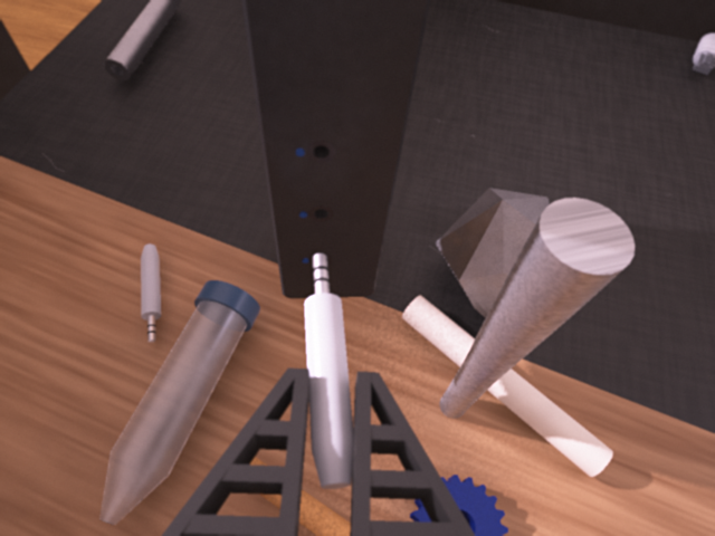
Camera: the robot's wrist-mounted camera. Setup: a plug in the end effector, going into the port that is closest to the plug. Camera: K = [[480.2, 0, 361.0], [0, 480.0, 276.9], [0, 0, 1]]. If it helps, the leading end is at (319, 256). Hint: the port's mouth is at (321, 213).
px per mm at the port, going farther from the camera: 2.4
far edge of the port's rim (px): (321, 218)
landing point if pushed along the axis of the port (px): (318, 217)
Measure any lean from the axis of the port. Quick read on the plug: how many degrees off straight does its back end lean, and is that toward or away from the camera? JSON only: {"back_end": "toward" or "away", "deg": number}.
{"back_end": "toward", "deg": 2}
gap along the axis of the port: 12.7 mm
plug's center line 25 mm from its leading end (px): (326, 344)
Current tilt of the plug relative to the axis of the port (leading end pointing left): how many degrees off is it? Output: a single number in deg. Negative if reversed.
2
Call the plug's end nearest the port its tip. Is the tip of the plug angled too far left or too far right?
Too far left
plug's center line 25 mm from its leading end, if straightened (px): (322, 346)
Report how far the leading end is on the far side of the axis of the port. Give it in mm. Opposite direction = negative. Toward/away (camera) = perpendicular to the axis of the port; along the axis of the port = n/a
1.4
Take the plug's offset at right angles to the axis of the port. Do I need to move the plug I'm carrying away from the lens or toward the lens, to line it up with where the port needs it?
I need to move it toward the lens.
